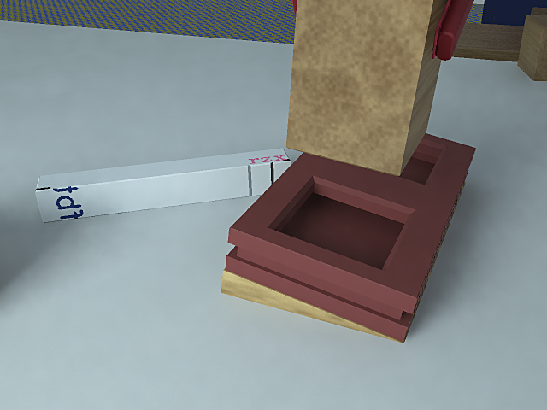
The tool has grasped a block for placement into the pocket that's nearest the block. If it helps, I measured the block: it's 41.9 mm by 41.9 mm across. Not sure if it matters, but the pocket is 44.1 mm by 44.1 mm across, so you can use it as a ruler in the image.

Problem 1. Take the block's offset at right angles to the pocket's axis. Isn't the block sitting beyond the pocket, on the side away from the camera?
Yes
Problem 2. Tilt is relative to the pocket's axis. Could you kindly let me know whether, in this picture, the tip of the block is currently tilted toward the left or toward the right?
The tip is tilted toward the right.
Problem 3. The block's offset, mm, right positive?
-1 mm
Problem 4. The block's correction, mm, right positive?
1 mm
